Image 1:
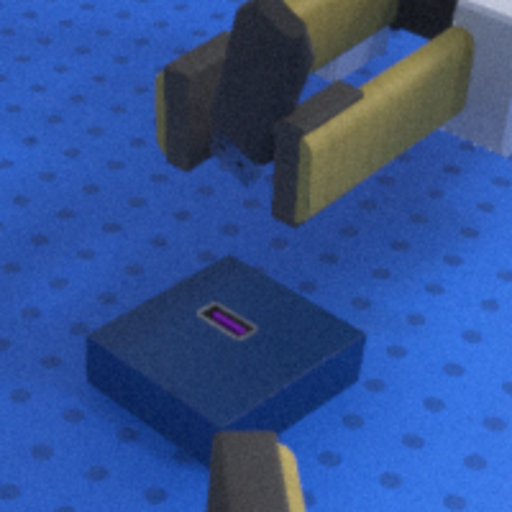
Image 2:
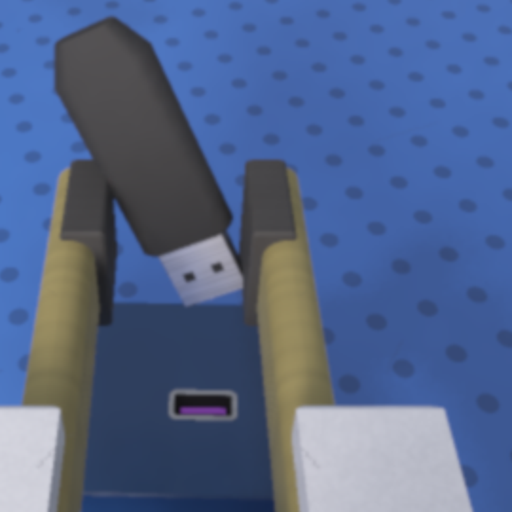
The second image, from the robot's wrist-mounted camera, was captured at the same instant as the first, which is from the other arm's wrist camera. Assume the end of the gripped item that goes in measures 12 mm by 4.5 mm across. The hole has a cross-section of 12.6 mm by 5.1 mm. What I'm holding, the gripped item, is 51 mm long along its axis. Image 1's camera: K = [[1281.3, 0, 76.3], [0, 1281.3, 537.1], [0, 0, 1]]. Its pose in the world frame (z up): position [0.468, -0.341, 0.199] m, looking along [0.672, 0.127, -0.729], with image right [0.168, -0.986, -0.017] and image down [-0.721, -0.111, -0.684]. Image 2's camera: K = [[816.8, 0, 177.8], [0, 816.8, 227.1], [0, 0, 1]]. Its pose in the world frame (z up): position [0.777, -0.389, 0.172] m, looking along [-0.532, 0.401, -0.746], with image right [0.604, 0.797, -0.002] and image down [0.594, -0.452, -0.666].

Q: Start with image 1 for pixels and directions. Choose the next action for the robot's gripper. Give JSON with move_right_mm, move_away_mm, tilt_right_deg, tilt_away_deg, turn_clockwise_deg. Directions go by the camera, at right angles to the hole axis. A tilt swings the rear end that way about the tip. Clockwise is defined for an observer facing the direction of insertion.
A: {"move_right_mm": 1.3, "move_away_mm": -1.0, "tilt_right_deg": -7, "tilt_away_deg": 31, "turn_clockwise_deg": 2}
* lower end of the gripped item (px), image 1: (234, 163)
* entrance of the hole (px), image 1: (227, 321)
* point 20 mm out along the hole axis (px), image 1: (233, 248)
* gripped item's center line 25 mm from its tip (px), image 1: (255, 98)
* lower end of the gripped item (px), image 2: (216, 290)
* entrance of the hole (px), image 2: (203, 404)
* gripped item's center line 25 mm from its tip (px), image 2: (157, 173)
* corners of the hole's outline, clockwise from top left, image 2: (174, 393), (232, 395), (232, 416), (173, 414)
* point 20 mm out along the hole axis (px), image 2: (205, 353)
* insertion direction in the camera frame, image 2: [0.00, 0.67, 0.75]
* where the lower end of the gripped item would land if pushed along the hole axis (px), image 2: (210, 404)
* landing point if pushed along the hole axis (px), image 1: (221, 318)
